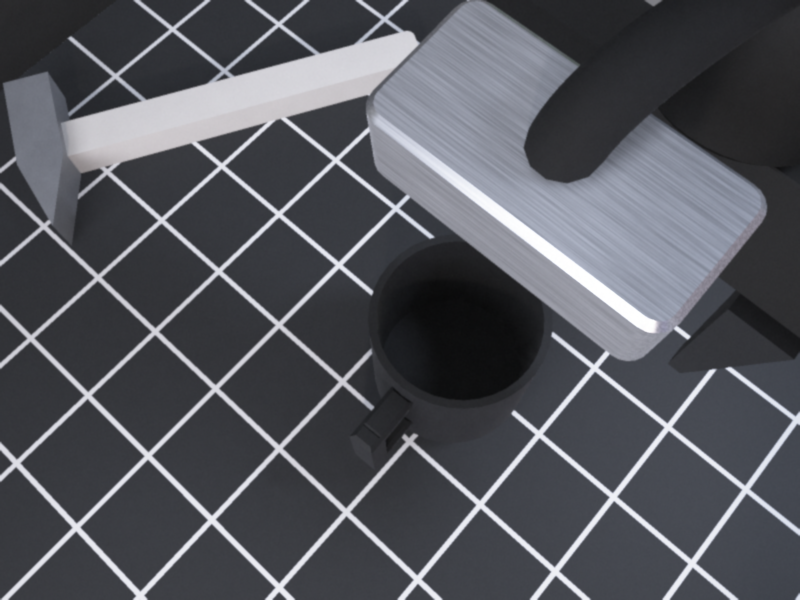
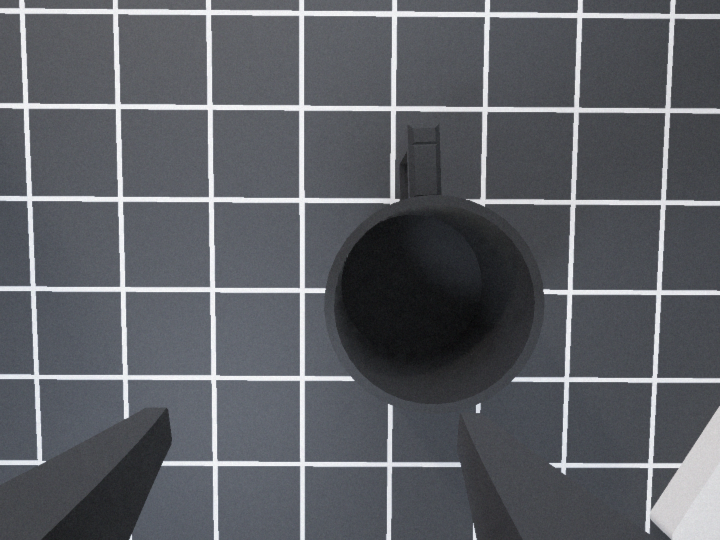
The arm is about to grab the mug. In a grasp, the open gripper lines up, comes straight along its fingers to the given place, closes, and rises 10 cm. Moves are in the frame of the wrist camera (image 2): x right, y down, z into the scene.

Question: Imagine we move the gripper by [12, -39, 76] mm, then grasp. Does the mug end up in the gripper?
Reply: Yes

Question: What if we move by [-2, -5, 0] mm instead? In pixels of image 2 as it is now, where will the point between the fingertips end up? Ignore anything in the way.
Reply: [305, 407]

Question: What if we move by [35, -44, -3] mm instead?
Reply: [459, 246]

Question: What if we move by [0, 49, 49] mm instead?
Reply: [327, 522]
